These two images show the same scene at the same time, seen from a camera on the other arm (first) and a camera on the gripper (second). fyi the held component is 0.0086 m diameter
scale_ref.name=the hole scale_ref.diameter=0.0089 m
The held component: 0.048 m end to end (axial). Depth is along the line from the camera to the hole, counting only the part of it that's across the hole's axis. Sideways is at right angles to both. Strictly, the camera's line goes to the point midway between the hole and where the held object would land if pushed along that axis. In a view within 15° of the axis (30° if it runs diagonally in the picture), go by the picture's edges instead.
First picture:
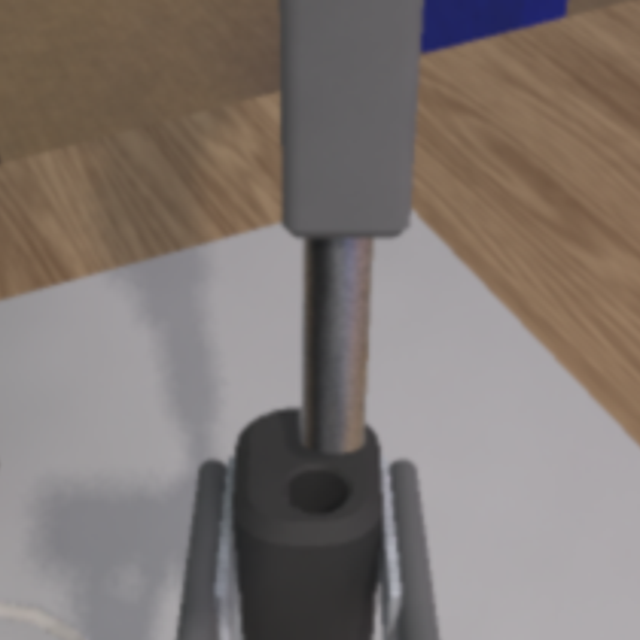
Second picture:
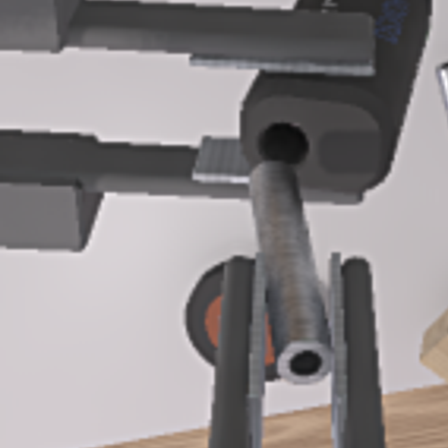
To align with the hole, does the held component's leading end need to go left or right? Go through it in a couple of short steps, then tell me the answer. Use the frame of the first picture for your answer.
Tip at [332, 439], hole at [317, 488]
Gap along the axis ≈ 9.3 mm
Pushed straight in, it lands at [331, 488]
Its miss has a component of 14.0 px right
Scale that way ≈ 7.09 px/mm
Offset = 14.0 / 7.09 = 2.0 mm
=> Left
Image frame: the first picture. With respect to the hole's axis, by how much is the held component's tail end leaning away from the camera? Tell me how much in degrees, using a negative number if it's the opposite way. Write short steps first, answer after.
If it were straight, the held component would be seen about 47° from end-on
It's seen about 65° from end-on
Its tail end leans 65 - 47 = 18° away from the camera, so its tip points toward the camera
=> 18
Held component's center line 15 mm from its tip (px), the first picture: [335, 333]
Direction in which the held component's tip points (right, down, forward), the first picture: [-0.02, 0.87, 0.49]
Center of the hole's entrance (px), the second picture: [284, 146]
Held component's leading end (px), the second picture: [273, 182]
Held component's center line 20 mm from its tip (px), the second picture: [285, 248]
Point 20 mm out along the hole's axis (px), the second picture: [258, 204]
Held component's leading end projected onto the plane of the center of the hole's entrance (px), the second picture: [284, 156]
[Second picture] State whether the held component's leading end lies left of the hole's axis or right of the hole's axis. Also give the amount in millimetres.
0.7 mm right
